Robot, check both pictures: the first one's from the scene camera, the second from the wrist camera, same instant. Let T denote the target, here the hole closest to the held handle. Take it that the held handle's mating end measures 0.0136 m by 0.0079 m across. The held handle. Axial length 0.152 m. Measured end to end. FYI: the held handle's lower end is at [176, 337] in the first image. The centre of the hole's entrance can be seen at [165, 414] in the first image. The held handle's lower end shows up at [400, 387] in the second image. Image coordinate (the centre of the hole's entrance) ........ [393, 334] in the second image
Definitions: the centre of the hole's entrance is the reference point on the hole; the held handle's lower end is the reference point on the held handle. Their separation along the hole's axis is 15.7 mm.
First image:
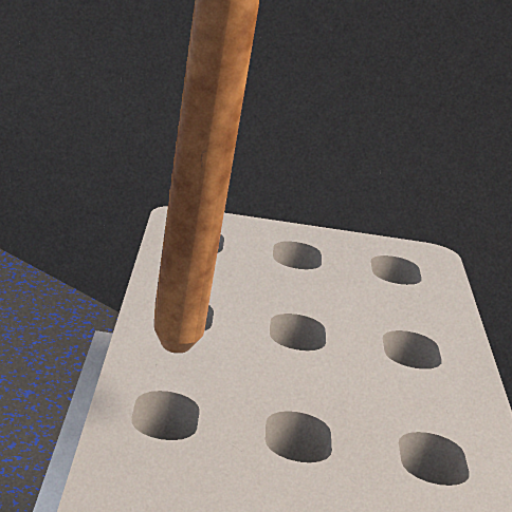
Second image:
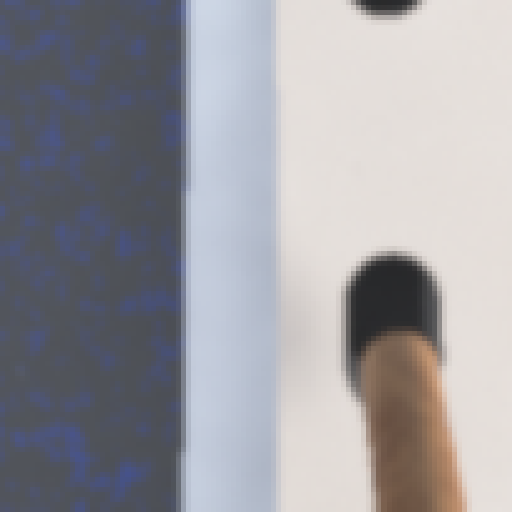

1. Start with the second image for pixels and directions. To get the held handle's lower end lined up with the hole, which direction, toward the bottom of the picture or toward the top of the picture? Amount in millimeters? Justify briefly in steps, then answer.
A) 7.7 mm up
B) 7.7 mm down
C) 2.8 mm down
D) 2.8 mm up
Leading end at [400, 387], hole at [393, 334]
Gap along the axis ≈ 15.7 mm
Pushed straight in, it lands at [392, 361]
Its miss has a component of 27.6 px toward the bottom of the picture
Scale that way ≈ 10.03 px/mm
Offset = 27.6 / 10.03 = 2.8 mm
So: D
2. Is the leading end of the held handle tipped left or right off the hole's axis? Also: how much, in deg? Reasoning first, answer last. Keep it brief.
Leading end at [400, 387]
20 mm back along its center line: [413, 471]
If it were straight, that would be at [411, 425]
The difference has a component of 1.4 px right
At about 10.69 px/mm, that's 1.4 / 10.69 = 0.1 mm
Its rear end leans asin(0.1 / 20) = 0° that way
So: 0 degrees
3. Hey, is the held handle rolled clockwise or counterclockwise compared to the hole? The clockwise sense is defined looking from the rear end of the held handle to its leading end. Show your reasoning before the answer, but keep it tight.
Across its leading end, its midline runs from [377, 390] to [423, 384]
Matched to the hole, that would run from [377, 387] to [423, 386]
So it's rolled about 5° counterclockwise
So: Counterclockwise
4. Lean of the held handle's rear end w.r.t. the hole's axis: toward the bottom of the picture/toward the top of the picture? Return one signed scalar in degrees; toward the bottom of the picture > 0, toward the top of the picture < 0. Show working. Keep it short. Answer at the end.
Leading end at [400, 387]
20 mm back along its center line: [413, 471]
If it were straight, that would be at [411, 425]
The difference has a component of 46.6 px toward the bottom of the picture
At about 11.94 px/mm, that's 46.6 / 11.94 = 3.9 mm
Its rear end leans asin(3.9 / 20) = 11° that way, so its leading end points toward the top of the picture
So: 11
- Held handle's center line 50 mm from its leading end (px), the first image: [220, 39]
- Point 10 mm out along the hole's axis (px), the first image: [173, 361]
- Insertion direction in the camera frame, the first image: [-0.10, 0.88, 0.47]
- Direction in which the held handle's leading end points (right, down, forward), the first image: [-0.08, 0.77, 0.63]
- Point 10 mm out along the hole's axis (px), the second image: [397, 348]
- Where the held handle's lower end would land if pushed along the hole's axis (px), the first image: [163, 422]
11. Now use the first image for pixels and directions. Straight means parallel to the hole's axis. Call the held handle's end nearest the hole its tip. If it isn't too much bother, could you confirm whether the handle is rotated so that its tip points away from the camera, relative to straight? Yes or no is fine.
Yes
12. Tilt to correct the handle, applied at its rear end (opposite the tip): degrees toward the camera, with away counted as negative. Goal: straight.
-11°
